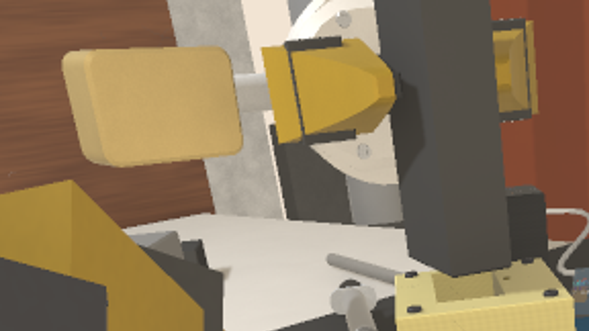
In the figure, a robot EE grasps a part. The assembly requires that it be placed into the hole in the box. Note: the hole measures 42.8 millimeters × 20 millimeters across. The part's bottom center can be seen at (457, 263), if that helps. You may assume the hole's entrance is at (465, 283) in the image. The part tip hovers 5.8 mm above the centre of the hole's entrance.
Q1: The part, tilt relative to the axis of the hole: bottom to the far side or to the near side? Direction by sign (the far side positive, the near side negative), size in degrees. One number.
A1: 0.0
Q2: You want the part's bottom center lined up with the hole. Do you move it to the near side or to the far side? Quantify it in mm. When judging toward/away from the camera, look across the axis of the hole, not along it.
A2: Hard to tell from this view: somewhere between 14.0 mm to the near side and 1.0 mm to the near side. A closer look or another angle would help.
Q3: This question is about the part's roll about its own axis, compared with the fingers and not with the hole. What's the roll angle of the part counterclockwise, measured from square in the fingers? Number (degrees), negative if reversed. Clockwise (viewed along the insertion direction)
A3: 8.2
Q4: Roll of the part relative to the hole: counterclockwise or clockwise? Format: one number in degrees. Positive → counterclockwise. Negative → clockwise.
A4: 16.5
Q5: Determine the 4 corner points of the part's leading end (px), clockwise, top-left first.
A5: (411, 258), (461, 249), (508, 268), (453, 278)
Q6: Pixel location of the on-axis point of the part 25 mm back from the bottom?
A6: (448, 176)
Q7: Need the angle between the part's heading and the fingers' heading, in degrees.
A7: 90.0
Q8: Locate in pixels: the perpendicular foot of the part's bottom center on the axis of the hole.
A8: (463, 264)
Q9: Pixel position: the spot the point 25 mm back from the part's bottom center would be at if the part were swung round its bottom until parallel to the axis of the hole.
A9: (448, 176)
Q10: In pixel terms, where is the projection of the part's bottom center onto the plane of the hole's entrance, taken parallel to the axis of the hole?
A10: (459, 282)
